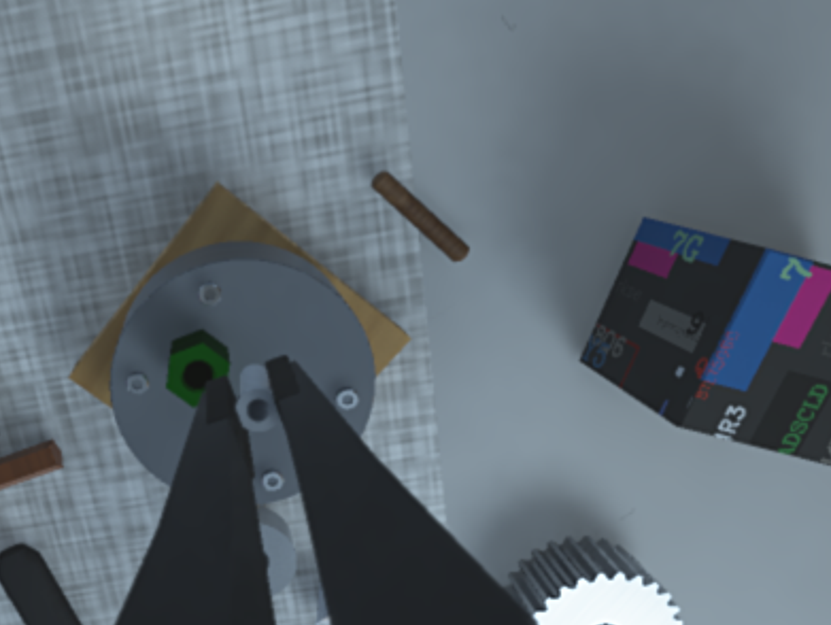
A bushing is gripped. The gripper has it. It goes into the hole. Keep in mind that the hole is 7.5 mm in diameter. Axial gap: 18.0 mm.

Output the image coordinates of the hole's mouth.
[197, 376]
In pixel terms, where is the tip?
[254, 378]
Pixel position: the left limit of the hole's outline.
[182, 377]
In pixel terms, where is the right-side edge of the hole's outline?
[212, 374]
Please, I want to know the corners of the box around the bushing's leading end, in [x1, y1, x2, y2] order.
[240, 364, 268, 392]
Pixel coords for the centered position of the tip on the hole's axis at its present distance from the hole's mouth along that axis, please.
[197, 404]
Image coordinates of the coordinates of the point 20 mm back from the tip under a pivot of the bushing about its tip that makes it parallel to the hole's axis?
[261, 414]
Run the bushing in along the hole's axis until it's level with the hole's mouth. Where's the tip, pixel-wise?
[249, 352]
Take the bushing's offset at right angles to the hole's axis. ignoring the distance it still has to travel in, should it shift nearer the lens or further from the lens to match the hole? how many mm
further from the lens, 5 mm
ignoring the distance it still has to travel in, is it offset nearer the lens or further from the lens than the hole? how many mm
nearer the lens, 5 mm
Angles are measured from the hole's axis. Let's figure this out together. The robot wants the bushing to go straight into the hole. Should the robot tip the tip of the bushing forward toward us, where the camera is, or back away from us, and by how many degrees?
Forward toward us, 6 degrees.
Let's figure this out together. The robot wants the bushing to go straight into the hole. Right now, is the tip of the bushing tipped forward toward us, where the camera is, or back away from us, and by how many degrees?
Back away from us, 6 degrees.
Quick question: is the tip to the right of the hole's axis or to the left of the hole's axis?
right
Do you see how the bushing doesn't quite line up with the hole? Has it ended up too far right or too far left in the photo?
It's ended up too far right.
